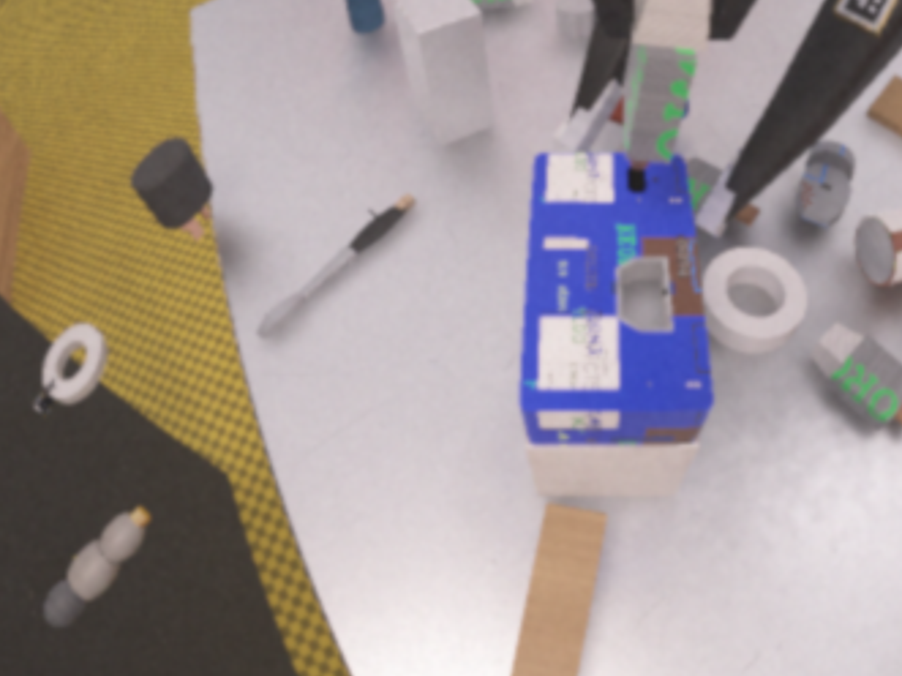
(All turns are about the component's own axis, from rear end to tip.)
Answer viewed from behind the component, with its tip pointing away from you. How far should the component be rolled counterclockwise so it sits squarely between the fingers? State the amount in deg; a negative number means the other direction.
0.0
